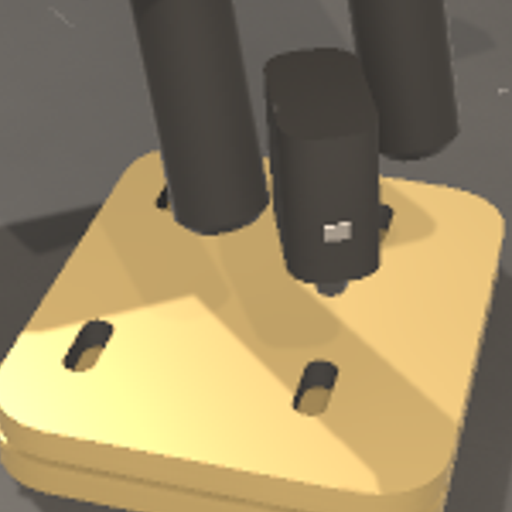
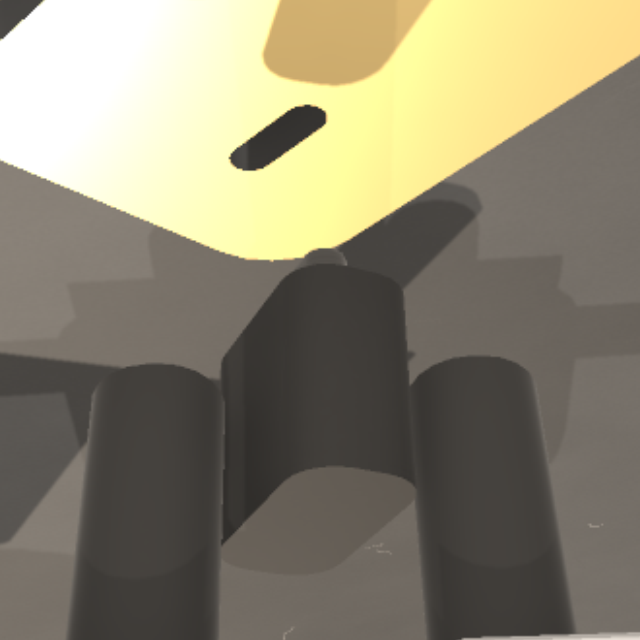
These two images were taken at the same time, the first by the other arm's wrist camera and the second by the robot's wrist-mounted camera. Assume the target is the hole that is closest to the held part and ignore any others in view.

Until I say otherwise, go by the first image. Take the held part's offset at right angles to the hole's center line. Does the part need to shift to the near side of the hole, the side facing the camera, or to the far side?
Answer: near
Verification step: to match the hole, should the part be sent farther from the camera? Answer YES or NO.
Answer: NO
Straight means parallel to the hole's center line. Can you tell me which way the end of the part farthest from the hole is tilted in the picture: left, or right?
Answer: Left
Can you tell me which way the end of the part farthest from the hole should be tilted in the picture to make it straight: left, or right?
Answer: Right
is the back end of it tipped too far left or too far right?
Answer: left
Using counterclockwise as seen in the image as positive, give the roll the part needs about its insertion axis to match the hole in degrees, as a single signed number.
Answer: -20
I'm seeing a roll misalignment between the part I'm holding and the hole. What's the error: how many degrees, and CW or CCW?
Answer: 20° CCW
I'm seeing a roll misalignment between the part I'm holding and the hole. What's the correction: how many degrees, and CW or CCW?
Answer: 20° CW
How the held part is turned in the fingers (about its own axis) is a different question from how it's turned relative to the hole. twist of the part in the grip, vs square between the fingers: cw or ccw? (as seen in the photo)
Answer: cw
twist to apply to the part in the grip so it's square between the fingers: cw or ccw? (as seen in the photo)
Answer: ccw
